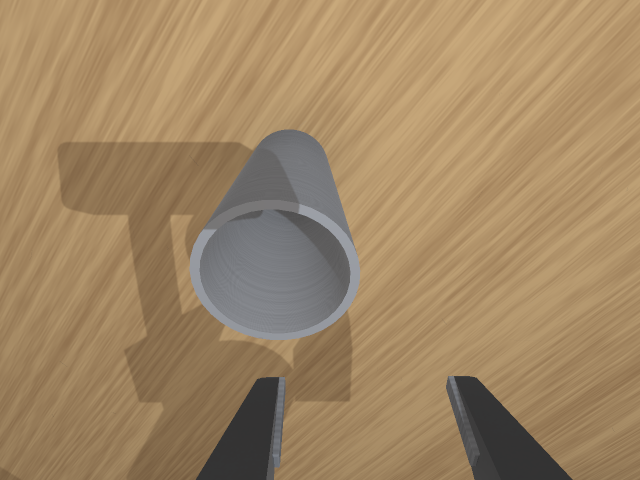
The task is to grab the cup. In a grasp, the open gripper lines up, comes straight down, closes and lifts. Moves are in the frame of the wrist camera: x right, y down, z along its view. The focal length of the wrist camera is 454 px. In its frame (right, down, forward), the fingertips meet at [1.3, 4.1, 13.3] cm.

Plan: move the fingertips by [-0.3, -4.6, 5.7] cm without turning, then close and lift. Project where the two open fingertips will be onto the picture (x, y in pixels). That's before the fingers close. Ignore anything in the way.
[288, 228] and [400, 227]

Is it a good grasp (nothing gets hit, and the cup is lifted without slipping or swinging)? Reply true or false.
true

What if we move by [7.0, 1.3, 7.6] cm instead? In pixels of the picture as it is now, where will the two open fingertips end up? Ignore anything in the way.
[450, 358] and [553, 358]

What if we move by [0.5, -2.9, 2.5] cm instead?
[305, 275] and [441, 274]

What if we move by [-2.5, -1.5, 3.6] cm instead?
[226, 310] and [353, 310]
